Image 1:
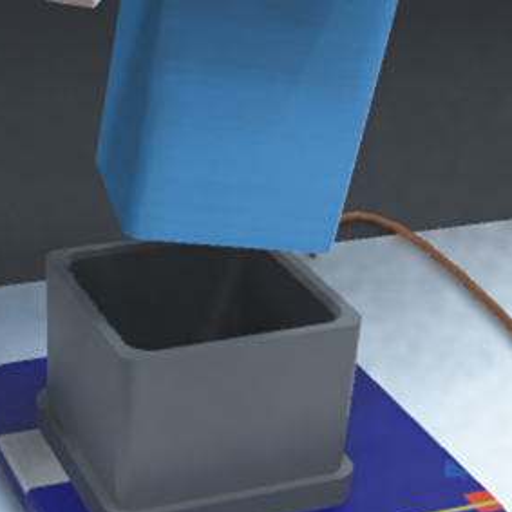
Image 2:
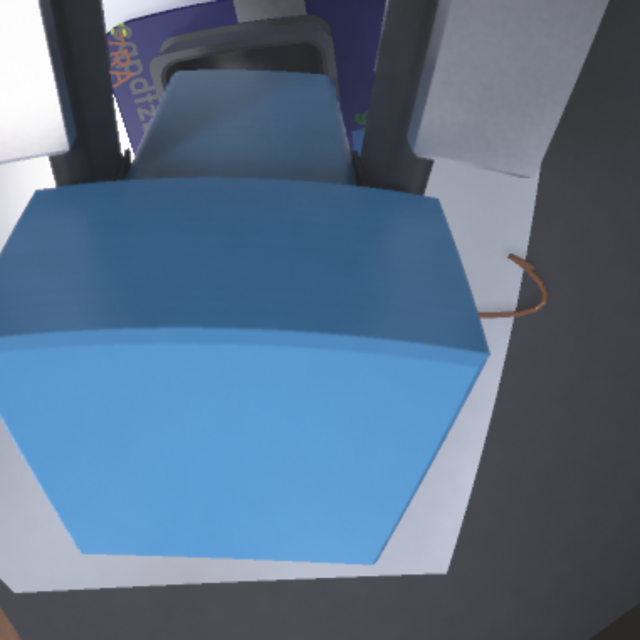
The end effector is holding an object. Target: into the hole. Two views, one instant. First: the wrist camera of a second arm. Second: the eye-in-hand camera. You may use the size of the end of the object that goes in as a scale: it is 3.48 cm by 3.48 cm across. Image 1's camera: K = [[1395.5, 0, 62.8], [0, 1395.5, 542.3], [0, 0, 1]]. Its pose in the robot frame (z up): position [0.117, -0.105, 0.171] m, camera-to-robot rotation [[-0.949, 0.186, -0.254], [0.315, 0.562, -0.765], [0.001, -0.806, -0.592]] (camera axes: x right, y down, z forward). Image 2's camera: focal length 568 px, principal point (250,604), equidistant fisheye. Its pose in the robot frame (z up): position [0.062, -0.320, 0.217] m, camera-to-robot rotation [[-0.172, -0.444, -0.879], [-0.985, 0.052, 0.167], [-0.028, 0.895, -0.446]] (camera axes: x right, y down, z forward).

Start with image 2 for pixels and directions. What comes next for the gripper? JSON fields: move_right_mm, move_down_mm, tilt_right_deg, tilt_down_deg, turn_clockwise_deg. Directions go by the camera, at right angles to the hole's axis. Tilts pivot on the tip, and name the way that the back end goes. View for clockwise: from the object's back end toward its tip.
{"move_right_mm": 0.2, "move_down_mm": -1.0, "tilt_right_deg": 0, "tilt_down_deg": -8, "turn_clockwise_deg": -11}
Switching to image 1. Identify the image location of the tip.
(209,202)
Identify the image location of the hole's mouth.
(197,285)
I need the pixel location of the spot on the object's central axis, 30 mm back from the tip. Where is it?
(246,21)
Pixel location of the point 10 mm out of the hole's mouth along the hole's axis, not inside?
(201,232)
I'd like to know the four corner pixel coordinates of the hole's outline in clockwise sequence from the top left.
(62,256), (251,229), (344,317), (135,351)
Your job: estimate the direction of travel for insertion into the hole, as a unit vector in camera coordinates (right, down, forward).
[0.00, 0.81, 0.59]
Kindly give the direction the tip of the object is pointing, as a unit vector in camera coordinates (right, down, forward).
[-0.14, 0.81, 0.58]
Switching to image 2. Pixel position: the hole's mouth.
(253,117)
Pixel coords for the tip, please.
(250,135)
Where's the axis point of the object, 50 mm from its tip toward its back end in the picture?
(240,251)
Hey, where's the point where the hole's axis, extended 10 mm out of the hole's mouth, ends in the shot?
(252,126)
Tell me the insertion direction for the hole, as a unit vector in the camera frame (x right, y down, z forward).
[0.03, -0.89, 0.45]
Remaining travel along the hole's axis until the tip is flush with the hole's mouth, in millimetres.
15.3 mm
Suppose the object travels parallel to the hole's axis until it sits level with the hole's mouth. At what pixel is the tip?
(252,120)
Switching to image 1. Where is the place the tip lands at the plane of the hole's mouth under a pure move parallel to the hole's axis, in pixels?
(203,285)
